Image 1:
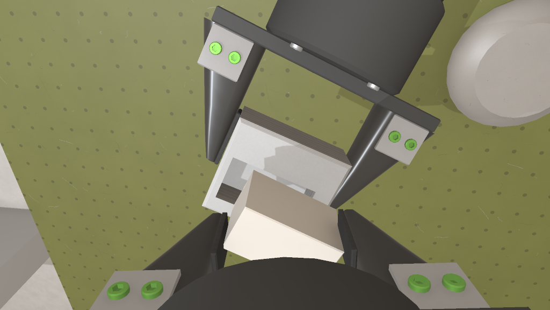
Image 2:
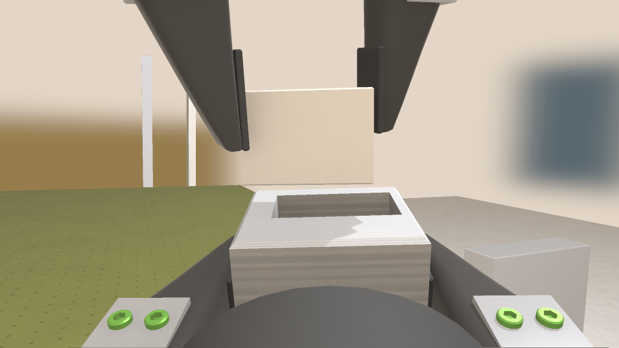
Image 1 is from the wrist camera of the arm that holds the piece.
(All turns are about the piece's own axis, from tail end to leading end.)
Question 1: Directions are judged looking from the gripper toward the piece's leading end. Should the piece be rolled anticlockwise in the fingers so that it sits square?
yes
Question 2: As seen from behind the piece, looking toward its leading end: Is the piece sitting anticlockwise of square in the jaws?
no
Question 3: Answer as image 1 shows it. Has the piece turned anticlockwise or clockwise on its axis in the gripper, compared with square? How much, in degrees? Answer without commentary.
clockwise, 29°
